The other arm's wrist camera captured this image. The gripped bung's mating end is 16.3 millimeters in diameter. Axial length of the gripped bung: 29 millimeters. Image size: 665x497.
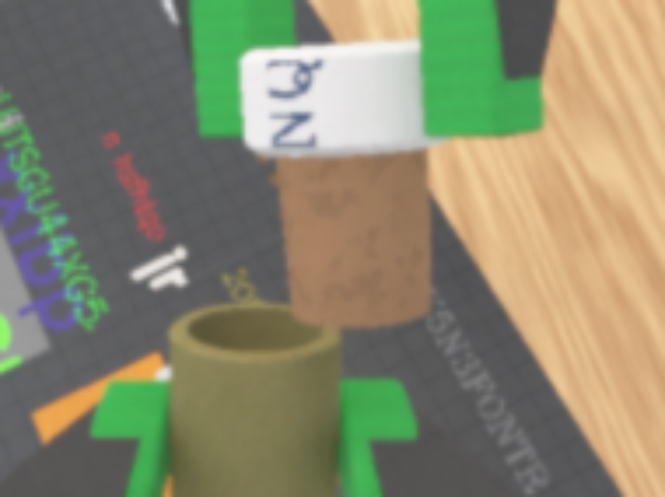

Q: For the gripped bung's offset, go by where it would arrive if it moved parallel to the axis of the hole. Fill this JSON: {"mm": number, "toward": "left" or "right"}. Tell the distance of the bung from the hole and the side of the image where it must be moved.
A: {"mm": 12, "toward": "left"}
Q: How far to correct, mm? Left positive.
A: 12 mm
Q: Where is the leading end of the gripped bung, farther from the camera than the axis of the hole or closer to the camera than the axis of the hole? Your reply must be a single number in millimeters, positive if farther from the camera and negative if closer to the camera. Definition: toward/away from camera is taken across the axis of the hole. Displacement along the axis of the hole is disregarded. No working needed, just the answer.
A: -12
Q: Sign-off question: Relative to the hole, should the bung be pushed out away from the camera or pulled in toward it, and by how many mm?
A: Out away from the camera, 12 mm
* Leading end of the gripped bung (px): [361, 309]
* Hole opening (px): [255, 328]
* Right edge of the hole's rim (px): [324, 329]
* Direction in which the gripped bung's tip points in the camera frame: [0.07, 0.99, 0.10]
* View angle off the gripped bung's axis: 76°
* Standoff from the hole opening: 6 mm
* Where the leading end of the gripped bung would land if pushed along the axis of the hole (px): [359, 365]
